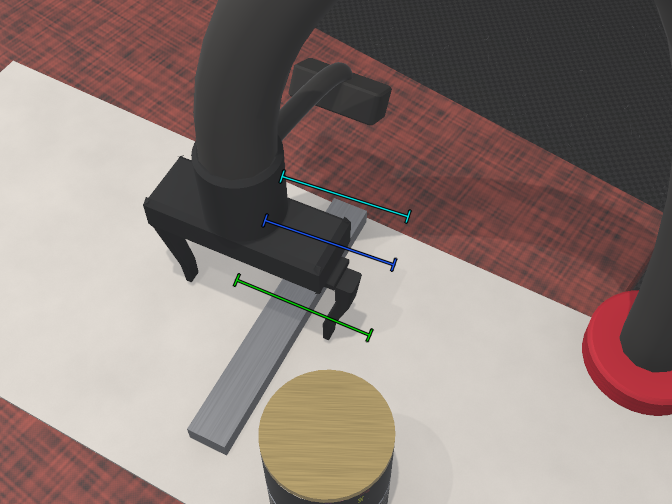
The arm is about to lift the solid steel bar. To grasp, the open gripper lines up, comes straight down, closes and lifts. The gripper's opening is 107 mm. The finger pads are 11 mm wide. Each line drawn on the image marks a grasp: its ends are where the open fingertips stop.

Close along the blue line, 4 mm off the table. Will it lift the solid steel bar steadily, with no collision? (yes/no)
no
